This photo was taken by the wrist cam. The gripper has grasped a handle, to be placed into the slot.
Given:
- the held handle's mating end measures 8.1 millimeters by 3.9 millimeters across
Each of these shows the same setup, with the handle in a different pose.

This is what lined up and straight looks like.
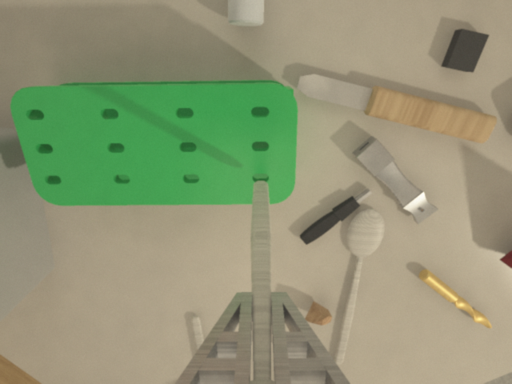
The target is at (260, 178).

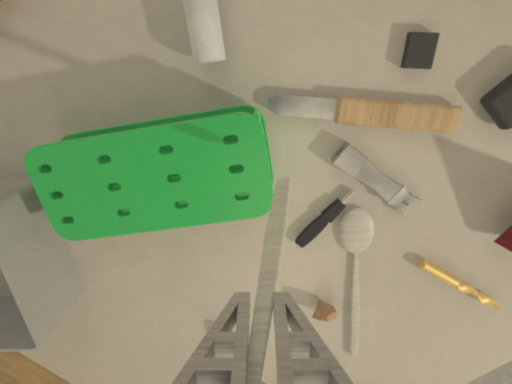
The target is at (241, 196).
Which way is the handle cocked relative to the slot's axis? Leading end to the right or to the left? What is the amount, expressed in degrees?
Right, 5°
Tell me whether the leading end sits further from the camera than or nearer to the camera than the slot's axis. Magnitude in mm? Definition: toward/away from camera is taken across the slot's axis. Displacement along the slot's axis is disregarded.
Nearer, 21.9 mm
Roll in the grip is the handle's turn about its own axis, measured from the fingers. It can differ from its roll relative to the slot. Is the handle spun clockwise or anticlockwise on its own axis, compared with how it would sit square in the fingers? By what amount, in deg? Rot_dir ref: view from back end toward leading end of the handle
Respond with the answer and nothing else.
Anticlockwise, 14°
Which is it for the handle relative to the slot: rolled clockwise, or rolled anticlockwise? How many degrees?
Anticlockwise, 5°
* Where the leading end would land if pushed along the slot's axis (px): (282, 166)
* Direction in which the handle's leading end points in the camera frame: [0.14, -0.40, 0.91]
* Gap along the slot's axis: 21.7 mm
